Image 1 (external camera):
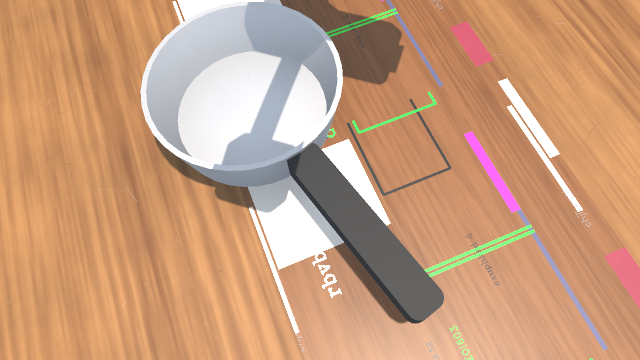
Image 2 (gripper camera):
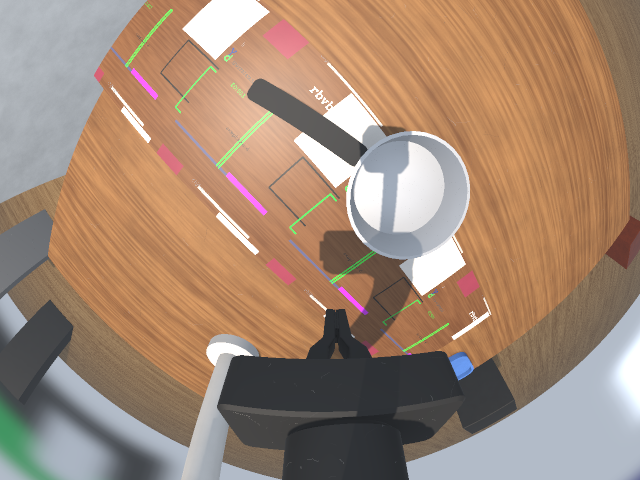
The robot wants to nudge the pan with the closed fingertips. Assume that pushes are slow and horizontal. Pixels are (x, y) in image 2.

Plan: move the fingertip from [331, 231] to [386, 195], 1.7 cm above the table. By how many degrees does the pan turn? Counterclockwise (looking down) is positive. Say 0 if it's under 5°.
0
